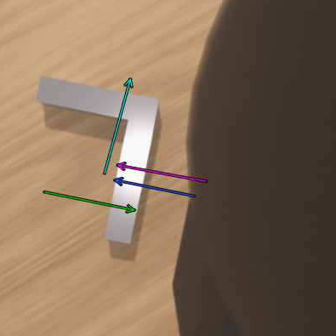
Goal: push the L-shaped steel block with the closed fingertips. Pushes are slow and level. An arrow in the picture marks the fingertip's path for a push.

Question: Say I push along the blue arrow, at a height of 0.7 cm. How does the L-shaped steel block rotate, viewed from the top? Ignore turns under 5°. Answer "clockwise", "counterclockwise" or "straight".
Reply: clockwise
